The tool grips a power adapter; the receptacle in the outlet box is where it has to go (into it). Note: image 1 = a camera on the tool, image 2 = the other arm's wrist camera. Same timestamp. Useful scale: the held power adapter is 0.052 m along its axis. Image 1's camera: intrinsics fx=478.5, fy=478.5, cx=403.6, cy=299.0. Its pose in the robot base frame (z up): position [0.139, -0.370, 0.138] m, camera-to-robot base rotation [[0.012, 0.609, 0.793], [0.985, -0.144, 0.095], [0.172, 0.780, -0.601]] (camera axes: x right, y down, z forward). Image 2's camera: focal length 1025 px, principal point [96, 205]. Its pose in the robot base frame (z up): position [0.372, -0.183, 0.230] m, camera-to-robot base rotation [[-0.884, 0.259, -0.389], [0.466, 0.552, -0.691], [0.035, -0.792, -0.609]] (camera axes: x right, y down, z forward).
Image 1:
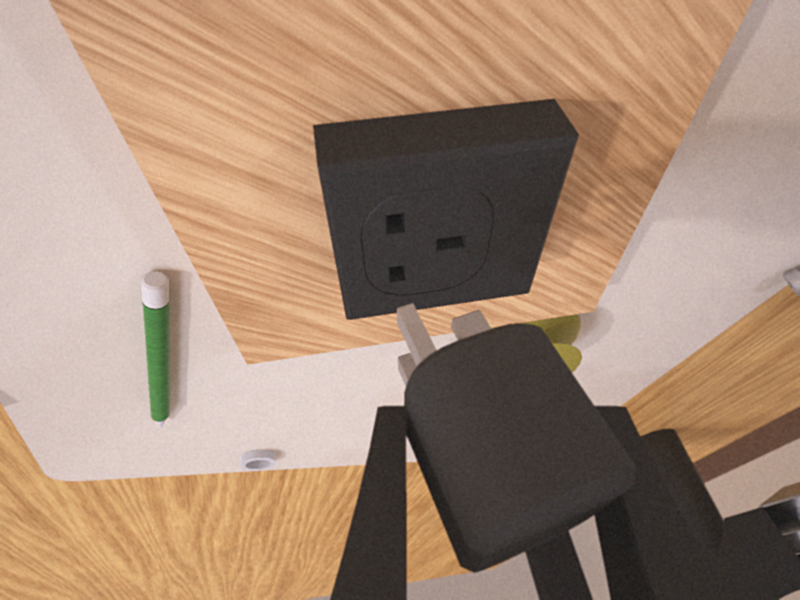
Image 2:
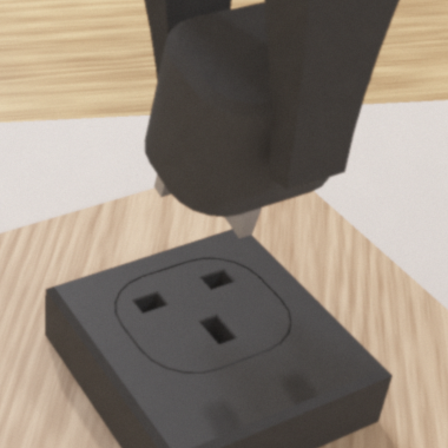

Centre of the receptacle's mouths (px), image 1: [427, 247]
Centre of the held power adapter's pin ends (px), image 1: [438, 326]
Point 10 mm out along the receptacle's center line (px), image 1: [434, 271]
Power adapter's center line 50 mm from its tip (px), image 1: [541, 520]
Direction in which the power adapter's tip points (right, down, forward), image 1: [-0.37, -0.74, 0.56]
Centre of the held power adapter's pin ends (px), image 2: [222, 205]
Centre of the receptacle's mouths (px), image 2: [202, 311]
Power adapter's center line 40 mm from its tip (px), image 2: [259, 89]
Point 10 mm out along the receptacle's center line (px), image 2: [206, 284]
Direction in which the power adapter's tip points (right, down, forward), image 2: [-0.12, 0.66, 0.74]
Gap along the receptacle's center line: 32 mm
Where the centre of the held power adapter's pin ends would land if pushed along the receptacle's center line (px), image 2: [209, 297]
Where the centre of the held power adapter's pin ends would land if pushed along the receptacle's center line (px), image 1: [415, 237]
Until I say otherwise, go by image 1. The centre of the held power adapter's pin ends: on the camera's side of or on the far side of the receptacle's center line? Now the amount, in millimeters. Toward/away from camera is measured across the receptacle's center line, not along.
Camera's side, 5 mm
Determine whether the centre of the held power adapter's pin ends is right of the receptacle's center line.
No
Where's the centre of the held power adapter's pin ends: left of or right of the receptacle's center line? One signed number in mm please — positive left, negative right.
3
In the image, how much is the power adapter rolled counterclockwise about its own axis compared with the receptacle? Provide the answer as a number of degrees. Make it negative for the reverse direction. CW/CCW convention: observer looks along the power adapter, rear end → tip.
-1
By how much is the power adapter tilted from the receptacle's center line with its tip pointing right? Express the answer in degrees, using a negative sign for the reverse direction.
-11
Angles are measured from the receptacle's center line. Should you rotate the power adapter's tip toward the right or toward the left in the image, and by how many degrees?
Toward the right, 11°
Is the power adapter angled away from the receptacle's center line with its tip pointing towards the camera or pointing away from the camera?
Towards
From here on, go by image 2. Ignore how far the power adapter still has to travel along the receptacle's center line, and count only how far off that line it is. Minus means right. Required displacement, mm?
1 mm
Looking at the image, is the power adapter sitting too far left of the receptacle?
No
